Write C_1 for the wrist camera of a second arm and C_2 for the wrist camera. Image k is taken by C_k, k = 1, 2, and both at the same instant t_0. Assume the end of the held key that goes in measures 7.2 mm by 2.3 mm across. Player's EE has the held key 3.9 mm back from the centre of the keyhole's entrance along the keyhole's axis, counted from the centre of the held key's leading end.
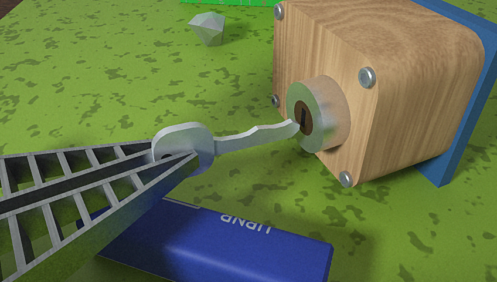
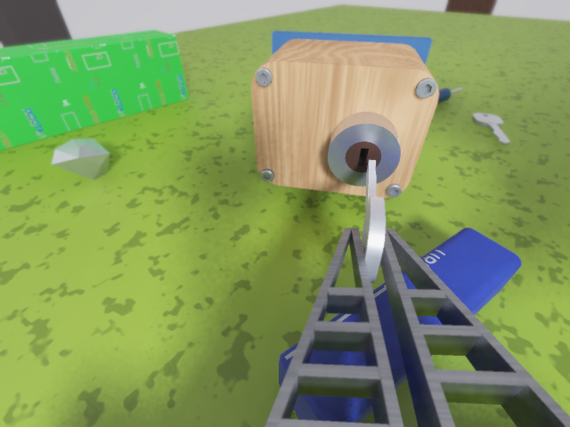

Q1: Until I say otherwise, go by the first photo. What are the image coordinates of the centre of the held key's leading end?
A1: (298, 125)
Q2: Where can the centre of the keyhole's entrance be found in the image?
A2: (303, 118)
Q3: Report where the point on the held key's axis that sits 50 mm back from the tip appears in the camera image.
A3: (158, 157)
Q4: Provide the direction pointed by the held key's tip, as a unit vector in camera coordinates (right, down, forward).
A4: [0.92, -0.21, 0.31]
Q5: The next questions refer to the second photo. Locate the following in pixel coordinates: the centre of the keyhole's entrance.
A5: (363, 157)
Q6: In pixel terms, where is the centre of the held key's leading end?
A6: (371, 163)
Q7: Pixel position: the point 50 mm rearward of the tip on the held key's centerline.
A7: (371, 262)
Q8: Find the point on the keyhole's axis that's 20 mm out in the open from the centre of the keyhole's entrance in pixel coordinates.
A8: (363, 187)
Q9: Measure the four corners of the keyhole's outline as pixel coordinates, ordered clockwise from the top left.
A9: (361, 147), (368, 148), (364, 166), (357, 165)
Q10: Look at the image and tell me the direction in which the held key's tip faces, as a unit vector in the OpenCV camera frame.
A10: [0.23, -0.60, 0.77]
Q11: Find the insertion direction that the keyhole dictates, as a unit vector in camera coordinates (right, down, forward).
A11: [0.20, -0.64, 0.74]
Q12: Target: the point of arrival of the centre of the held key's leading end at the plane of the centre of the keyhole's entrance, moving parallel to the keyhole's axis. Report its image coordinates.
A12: (370, 158)
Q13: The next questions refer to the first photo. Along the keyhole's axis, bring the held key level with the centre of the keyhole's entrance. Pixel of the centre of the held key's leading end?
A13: (307, 122)
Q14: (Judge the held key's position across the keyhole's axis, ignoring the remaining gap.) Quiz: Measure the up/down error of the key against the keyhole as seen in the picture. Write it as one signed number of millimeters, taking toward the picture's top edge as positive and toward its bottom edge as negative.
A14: -2.1 mm
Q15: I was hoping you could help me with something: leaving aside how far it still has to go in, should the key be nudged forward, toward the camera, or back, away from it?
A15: back
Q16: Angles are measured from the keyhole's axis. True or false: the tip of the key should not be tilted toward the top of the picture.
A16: False
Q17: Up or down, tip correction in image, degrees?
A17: Up 3°
